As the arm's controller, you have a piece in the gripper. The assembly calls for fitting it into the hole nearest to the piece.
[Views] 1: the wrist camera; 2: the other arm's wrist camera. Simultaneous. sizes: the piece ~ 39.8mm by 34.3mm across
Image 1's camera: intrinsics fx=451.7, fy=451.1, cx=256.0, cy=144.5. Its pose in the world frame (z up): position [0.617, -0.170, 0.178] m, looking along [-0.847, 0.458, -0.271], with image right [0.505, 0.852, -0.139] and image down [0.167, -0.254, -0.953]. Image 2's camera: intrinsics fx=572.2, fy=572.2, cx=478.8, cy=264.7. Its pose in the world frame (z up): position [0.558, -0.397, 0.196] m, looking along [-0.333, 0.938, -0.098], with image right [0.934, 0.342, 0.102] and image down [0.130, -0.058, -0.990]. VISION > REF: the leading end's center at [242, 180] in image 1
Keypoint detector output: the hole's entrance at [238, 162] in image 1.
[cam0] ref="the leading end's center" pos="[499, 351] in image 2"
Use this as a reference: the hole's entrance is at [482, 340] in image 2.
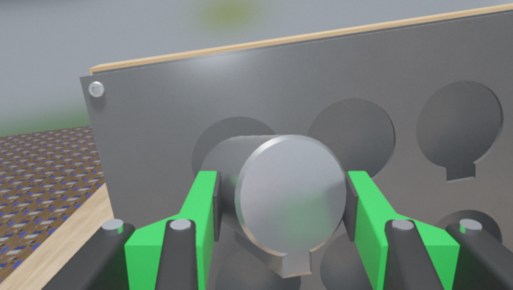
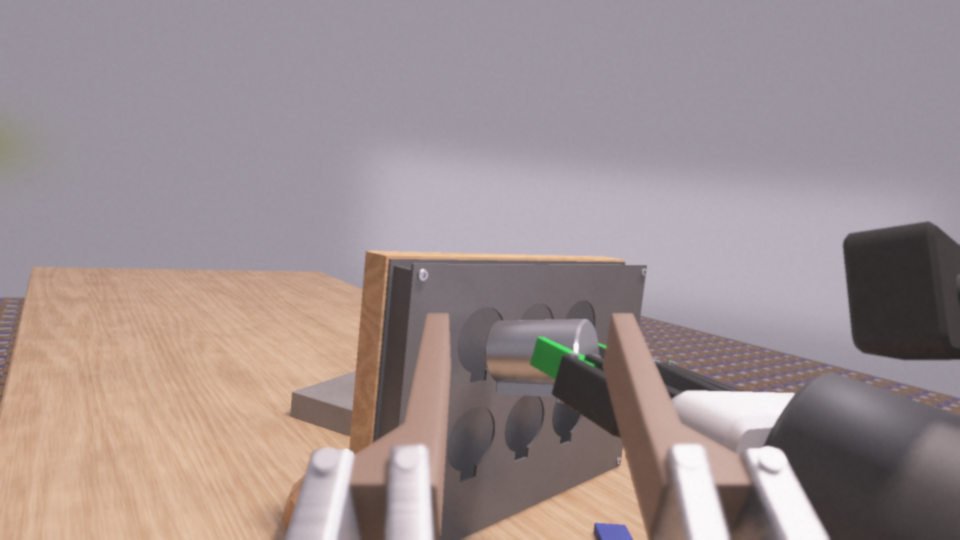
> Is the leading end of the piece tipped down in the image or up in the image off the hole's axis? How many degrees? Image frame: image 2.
16° down
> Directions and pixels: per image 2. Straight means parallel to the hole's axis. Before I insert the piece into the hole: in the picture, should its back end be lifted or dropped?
Dropped
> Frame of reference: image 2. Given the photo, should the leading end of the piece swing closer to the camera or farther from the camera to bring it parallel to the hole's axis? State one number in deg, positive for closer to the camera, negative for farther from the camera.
-11
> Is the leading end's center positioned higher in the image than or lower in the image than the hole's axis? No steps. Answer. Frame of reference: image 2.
Lower
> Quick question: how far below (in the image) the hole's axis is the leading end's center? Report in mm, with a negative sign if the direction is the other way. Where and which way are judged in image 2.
+3
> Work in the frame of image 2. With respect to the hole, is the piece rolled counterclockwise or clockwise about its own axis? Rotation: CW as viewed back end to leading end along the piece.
Clockwise
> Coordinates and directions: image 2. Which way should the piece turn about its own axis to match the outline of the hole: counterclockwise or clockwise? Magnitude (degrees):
8° counterclockwise
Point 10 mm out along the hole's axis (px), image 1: [240, 169]
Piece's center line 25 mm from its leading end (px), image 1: [263, 186]
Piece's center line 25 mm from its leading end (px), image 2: [540, 352]
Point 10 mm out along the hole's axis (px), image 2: [495, 344]
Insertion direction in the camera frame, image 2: [-0.70, -0.14, 0.70]
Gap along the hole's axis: 14 mm
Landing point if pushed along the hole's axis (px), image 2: [481, 345]
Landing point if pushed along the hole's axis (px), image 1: [239, 169]
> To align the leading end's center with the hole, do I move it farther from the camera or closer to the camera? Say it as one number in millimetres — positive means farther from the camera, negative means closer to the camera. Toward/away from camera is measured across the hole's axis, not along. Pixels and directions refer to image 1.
-3
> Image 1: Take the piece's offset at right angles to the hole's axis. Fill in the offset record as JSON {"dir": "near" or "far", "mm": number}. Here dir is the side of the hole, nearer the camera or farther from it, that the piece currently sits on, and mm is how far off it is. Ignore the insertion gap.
{"dir": "far", "mm": 3}
